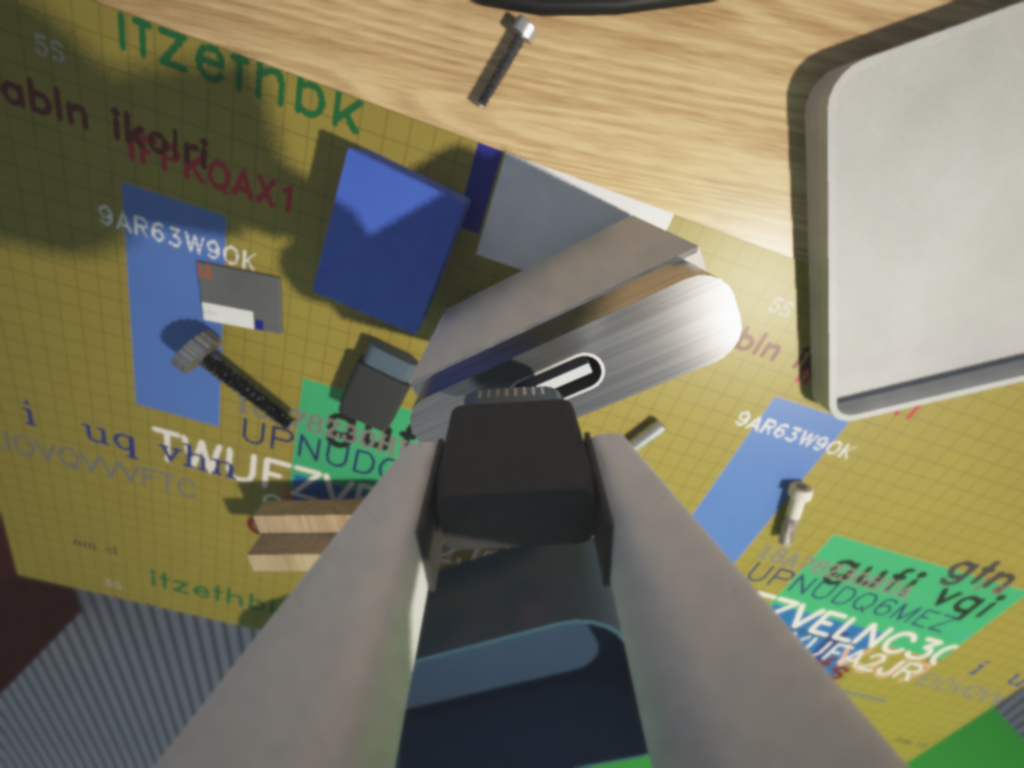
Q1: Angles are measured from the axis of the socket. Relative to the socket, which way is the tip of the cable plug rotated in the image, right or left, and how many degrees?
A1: Left, 2 degrees

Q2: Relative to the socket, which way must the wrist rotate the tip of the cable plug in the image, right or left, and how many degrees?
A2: Right, 2 degrees

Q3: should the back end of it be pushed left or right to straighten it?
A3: left

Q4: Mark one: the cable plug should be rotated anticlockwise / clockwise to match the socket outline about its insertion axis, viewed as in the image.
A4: anticlockwise

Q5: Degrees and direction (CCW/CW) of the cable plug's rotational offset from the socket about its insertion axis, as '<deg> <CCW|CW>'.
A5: 23 CW

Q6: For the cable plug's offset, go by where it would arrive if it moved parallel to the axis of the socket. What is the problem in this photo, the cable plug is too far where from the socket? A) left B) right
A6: A

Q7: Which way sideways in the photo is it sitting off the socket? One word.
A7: left
